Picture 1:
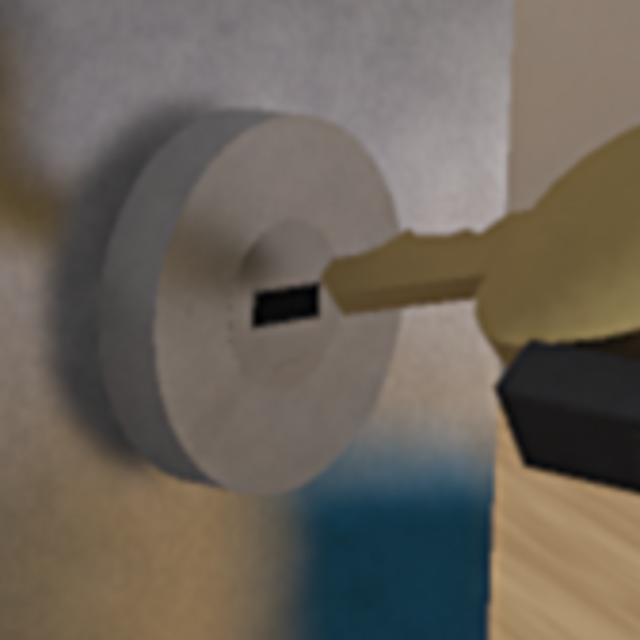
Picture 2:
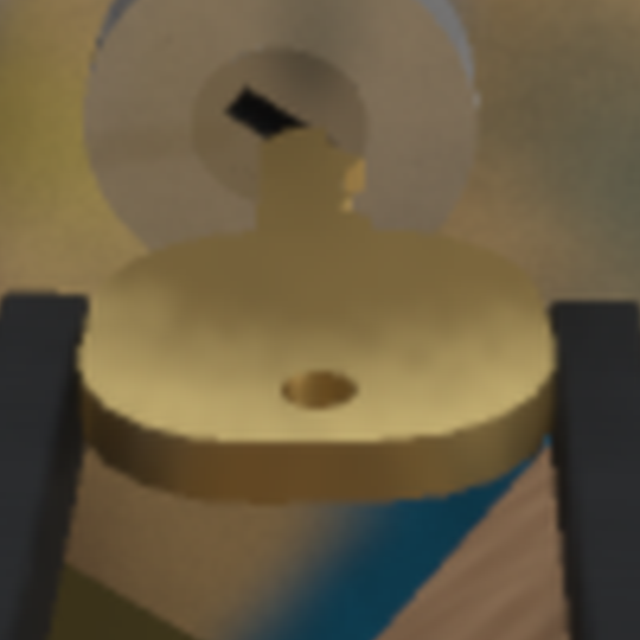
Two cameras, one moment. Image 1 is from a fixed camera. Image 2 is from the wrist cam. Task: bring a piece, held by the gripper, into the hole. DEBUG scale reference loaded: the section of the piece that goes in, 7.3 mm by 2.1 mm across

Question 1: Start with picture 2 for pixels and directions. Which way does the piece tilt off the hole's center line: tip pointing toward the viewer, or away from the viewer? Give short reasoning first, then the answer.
Tip at (311, 140)
30 mm back along its center line: (316, 328)
If it were straight, that would be at (294, 443)
The difference has a component of 105.8 px toward the viewer
At about 14.72 px/mm, that's 105.8 / 14.72 = 7.2 mm
Its rear end leans asin(7.2 / 30) = 14° that way, so its tip points away from the viewer
So: away
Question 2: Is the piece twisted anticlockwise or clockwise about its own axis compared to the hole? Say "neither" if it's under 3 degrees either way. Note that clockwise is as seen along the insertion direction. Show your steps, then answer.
Across its tip, its midline runs from (296, 141) to (327, 140)
Matched to the hole, that would run from (299, 132) to (324, 149)
So it's rolled about 36° anticlockwise
So: anticlockwise
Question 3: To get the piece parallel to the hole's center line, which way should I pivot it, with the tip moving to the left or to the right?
right
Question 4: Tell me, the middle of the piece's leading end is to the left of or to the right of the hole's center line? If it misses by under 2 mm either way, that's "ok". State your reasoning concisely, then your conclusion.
Tip at (311, 140), hole at (279, 127)
Gap along the axis ≈ 3.4 mm
Pushed straight in, it lands at (313, 114)
Its miss has a component of 33.0 px to the right
Scale that way ≈ 13.36 px/mm
Offset = 33.0 / 13.36 = 2.5 mm
So: right
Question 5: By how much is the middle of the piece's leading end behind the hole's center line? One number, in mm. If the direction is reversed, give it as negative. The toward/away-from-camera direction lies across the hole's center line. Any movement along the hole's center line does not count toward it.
-1.3
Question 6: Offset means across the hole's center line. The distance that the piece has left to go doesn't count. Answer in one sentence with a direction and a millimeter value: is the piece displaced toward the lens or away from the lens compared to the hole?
It is displaced 1.3 mm toward the lens.
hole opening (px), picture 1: (286, 304)
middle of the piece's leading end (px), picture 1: (333, 277)
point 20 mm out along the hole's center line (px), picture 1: (494, 338)
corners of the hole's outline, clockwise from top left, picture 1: (252, 292), (320, 281), (319, 317), (251, 328)
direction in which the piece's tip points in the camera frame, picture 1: [-0.74, 0.14, 0.66]
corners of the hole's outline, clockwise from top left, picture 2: (245, 85), (334, 141), (313, 168), (224, 112)
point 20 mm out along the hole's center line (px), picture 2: (263, 305)
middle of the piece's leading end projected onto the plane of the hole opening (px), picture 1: (299, 272)
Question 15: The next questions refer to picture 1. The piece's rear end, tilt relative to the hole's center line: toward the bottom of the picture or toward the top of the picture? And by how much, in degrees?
11 degrees up
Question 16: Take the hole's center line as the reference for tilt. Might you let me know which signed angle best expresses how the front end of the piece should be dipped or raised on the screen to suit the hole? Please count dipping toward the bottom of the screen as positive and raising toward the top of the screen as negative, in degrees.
-11°
